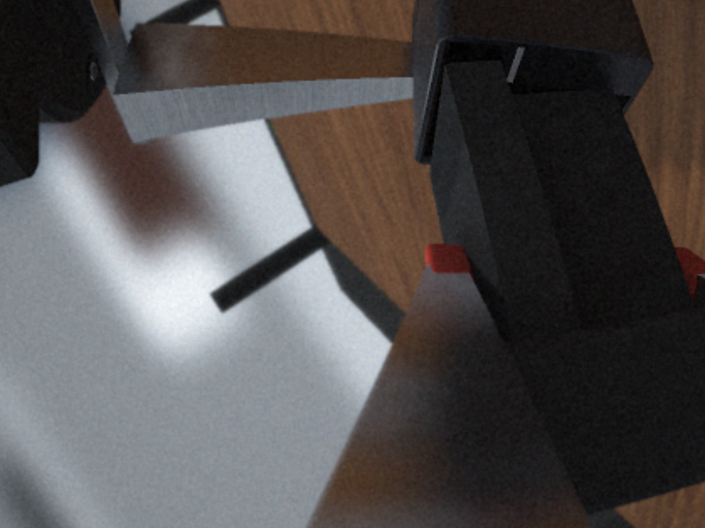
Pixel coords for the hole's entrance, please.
(526, 116)
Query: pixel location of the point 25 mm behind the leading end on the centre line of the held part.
(554, 222)
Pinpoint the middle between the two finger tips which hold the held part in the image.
(562, 274)
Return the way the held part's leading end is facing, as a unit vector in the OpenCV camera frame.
[-0.14, -0.89, 0.44]
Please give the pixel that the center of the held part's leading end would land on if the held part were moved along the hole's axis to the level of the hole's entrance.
(520, 106)
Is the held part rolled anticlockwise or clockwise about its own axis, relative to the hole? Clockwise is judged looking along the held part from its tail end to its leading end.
Anticlockwise
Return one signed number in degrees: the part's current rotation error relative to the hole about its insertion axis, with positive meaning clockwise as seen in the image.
-3
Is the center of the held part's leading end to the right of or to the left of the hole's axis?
Left
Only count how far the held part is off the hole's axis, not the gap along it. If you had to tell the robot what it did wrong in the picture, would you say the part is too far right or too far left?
I'd say it's too far left.
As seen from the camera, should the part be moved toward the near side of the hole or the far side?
far
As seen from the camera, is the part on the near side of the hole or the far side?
near
